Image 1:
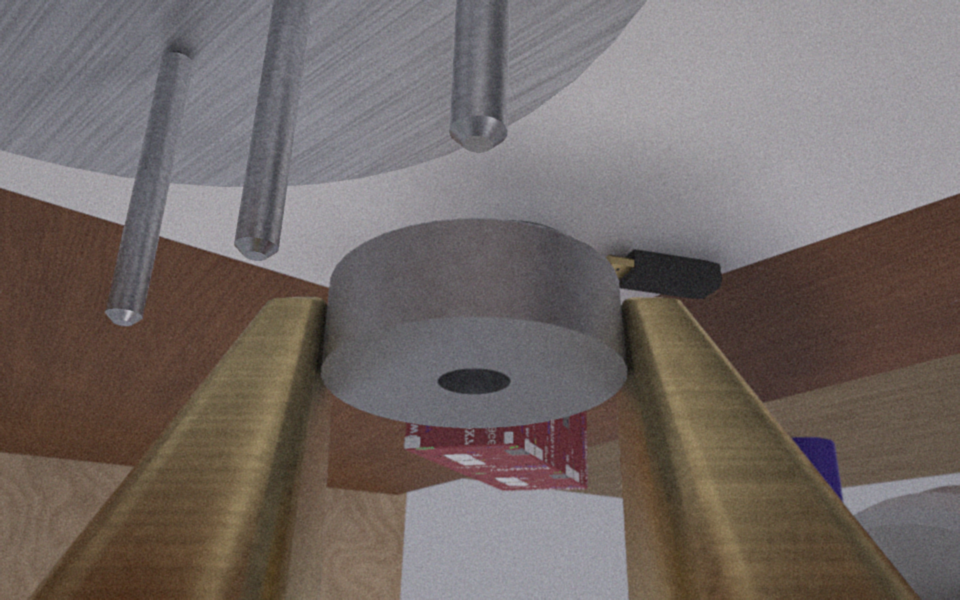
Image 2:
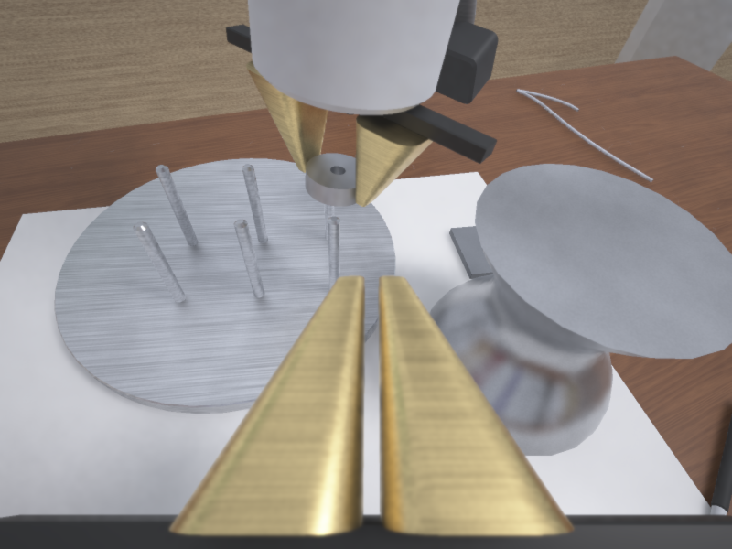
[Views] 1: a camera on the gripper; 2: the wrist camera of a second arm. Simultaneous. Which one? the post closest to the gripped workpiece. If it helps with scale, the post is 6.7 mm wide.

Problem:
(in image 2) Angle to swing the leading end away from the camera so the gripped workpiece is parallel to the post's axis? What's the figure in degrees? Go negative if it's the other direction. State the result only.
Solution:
3
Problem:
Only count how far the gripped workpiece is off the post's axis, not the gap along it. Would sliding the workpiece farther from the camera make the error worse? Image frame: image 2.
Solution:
Yes
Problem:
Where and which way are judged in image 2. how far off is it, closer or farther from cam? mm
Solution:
farther, 1 mm
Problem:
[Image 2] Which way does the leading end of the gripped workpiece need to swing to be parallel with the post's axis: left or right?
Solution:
Right
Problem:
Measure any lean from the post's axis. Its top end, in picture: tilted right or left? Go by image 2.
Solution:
right
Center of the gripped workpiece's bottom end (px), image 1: (474, 294)
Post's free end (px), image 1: (477, 144)
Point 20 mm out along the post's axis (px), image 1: (472, 308)
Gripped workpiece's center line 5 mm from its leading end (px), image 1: (474, 338)
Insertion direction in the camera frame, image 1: [0.03, -0.93, 0.38]
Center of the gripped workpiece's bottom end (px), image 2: (336, 187)
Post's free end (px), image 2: (334, 218)
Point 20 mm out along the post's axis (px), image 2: (334, 187)
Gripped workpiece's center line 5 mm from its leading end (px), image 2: (337, 178)
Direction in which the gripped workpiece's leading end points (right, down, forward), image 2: [-0.15, 0.66, 0.73]
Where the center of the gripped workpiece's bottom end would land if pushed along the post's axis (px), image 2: (336, 217)
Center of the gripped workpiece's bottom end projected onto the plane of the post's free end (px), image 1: (479, 137)
